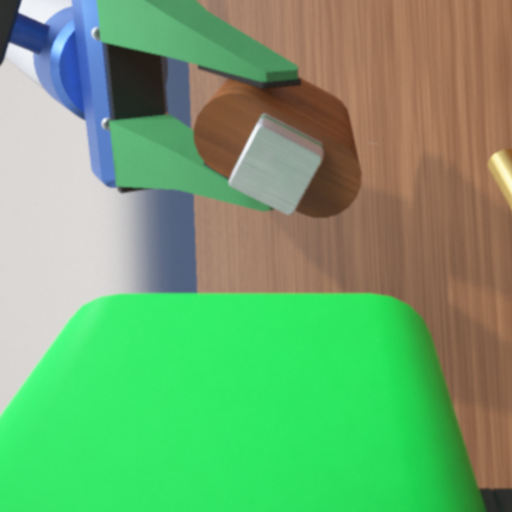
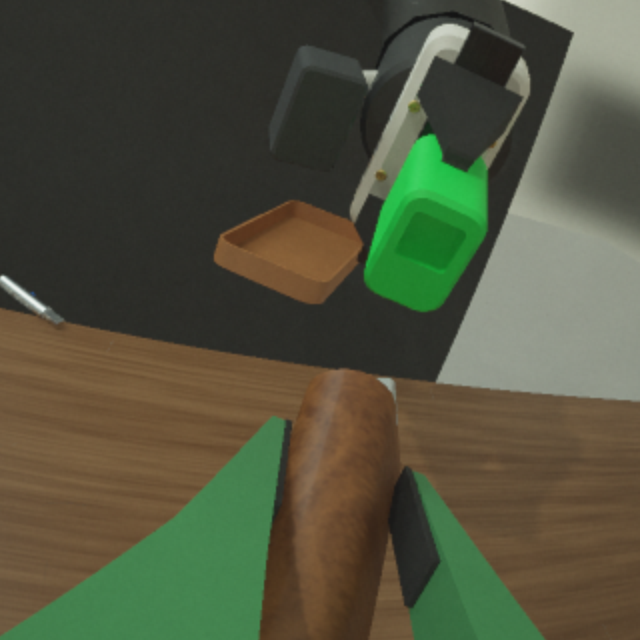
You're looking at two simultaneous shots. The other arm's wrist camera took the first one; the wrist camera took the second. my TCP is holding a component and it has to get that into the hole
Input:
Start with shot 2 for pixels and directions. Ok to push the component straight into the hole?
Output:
Not yet. Twist the component 28.0° clockwise, as seen from its rear end. Move the component 10 mm right and 2 mm towards the camera. Then guide it straight in.
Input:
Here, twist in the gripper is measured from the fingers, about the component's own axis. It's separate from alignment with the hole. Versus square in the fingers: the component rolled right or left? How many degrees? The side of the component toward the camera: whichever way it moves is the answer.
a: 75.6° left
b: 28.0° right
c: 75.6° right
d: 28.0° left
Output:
d
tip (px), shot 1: [275, 171]
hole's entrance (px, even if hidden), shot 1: [203, 388]
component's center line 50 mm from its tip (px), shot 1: [286, 122]
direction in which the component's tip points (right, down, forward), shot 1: [0.00, 0.34, -0.94]
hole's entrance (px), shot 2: [430, 243]
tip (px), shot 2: [363, 399]
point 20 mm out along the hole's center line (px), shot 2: [424, 280]
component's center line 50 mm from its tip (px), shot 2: [317, 584]
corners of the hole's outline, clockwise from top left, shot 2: [416, 209], [468, 232], [443, 275], [392, 252]
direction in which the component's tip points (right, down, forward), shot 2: [0.21, -0.49, 0.85]
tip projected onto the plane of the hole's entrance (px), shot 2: [398, 244]
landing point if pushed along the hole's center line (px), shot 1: [241, 327]
